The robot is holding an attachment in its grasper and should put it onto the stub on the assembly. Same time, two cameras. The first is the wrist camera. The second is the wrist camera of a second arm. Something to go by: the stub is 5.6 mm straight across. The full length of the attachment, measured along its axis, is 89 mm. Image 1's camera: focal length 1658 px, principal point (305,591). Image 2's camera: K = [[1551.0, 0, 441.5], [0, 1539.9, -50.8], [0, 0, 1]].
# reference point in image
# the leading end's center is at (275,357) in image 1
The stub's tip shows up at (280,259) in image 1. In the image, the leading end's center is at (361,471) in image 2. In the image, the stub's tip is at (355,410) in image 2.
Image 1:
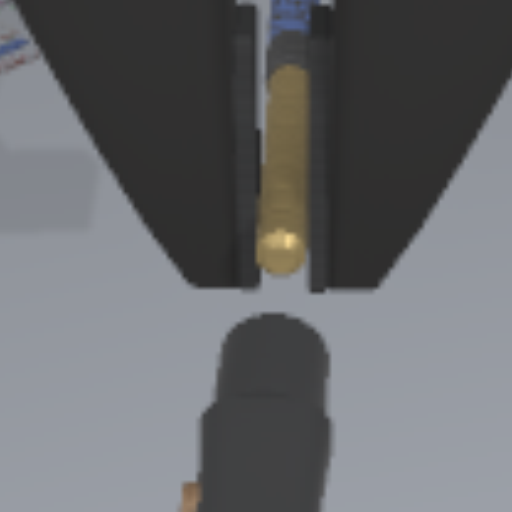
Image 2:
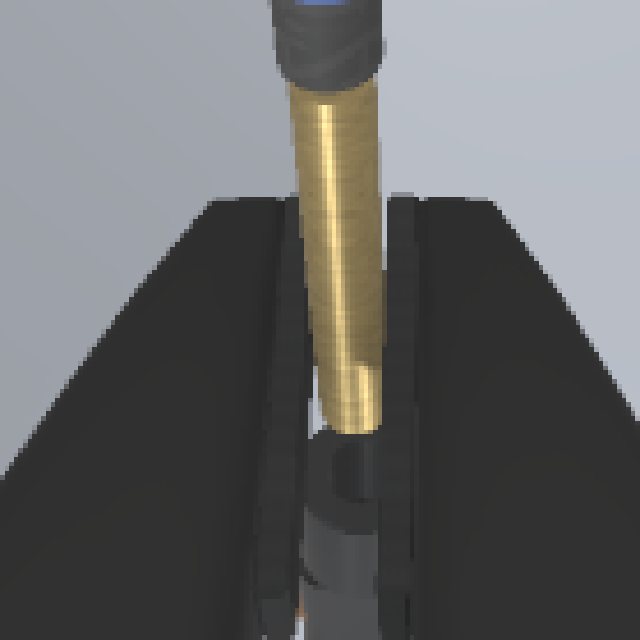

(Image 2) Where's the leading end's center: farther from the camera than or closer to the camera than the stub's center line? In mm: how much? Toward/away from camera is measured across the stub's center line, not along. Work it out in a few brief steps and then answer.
Image 2: leading end at (361,471), stub at (355,410)
Image 1: leading end at (275,357), stub at (280,259)
Let g be the gap along the axis, d the offset away from image 2's camera, and s the offset to the right in image 2
s ≈ 0.2 mm
In image 2 it looks 5.3 mm out along the axis: 0.52 g - 0.85 d = 5.3
In image 1 it looks 9.9 mm out along the axis: 0.53 g + 0.84 d + 0.04 s = 9.9
Solving: g = 14.5 mm, d = 2.6 mm
=> 2.6 mm farther
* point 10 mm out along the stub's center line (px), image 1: (277,311)
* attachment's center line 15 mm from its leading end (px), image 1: (264,450)
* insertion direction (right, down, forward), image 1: [0.02, -0.69, 0.73]
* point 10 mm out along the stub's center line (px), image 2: (359,473)
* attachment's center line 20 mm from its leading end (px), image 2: (361,572)
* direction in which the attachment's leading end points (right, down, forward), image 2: [0.03, -0.73, -0.69]
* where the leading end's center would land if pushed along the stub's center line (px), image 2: (355,381)
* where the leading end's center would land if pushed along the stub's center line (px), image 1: (279,280)
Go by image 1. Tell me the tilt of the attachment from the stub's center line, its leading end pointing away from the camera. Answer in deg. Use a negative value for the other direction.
-1
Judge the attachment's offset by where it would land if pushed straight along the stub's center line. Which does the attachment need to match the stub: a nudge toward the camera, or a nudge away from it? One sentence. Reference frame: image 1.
It needs a nudge toward the camera.
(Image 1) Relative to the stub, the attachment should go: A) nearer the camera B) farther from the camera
A
